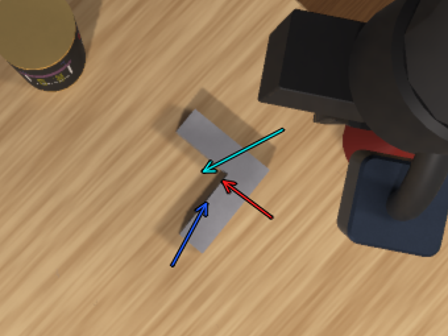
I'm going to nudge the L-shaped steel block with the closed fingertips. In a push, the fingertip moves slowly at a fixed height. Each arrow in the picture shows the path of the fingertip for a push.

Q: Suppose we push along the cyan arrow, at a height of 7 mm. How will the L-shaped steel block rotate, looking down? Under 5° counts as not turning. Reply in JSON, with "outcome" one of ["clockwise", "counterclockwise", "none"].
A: {"outcome": "counterclockwise"}
